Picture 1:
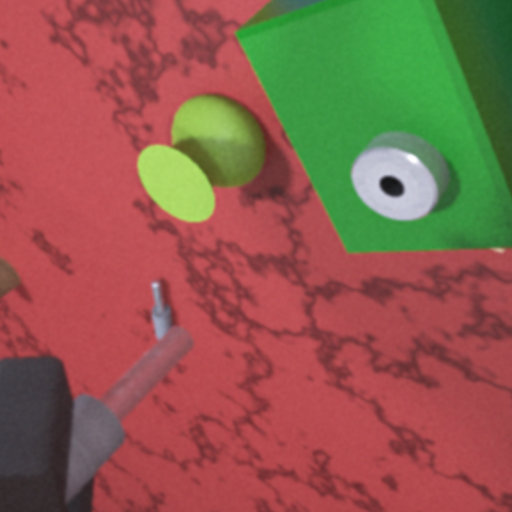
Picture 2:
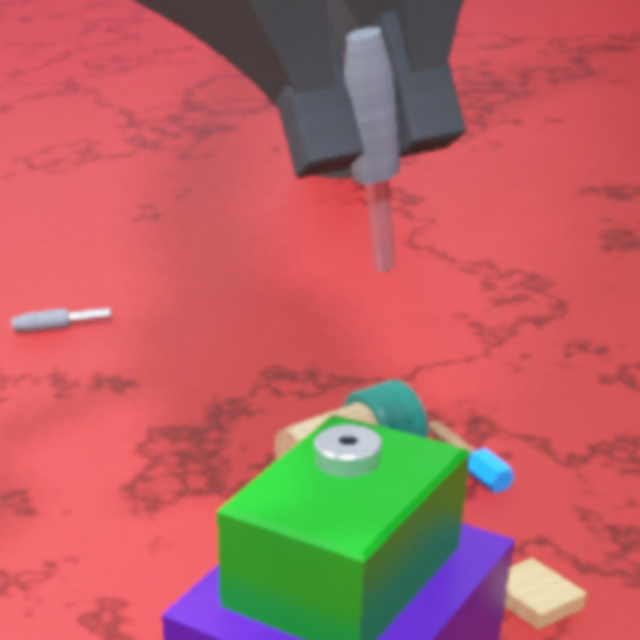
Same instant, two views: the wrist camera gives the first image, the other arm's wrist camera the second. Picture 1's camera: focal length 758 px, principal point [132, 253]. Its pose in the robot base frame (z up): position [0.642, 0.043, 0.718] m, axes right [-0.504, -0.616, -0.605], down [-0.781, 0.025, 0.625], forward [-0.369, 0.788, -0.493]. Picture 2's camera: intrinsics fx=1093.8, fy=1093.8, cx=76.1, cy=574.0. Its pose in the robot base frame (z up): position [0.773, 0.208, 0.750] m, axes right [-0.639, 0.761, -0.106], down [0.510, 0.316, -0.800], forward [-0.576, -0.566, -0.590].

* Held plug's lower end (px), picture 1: [184, 335]
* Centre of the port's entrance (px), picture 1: [391, 186]
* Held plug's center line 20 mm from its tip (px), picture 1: [89, 431]
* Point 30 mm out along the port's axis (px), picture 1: [296, 313]
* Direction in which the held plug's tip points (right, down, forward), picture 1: [0.61, -0.51, 0.60]
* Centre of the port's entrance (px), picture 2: [348, 440]
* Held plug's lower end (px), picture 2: [385, 268]
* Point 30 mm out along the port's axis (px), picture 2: [354, 308]
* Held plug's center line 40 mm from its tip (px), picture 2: [364, 41]
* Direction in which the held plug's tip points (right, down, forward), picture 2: [0.26, 0.75, 0.61]
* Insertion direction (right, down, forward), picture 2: [0.11, 0.80, 0.59]
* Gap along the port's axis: 41.7 mm
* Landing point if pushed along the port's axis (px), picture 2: [373, 463]
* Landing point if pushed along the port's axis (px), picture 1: [330, 162]

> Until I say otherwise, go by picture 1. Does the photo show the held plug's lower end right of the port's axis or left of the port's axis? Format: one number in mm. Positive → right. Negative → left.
-9.9

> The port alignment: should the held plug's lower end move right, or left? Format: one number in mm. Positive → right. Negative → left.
9.9

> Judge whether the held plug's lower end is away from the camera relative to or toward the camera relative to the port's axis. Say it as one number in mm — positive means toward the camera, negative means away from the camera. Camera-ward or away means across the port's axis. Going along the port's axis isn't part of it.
-3.7

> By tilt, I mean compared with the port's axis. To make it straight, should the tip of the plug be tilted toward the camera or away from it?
The tip should be tilted 8.6° toward the camera.

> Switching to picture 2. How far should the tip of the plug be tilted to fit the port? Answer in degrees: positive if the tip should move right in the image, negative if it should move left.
-7.9°

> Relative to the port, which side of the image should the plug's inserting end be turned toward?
Left

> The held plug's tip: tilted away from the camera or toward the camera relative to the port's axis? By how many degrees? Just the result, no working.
Away, 4.8 degrees

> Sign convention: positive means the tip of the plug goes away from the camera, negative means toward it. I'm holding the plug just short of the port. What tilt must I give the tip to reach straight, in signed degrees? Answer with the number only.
-4.8
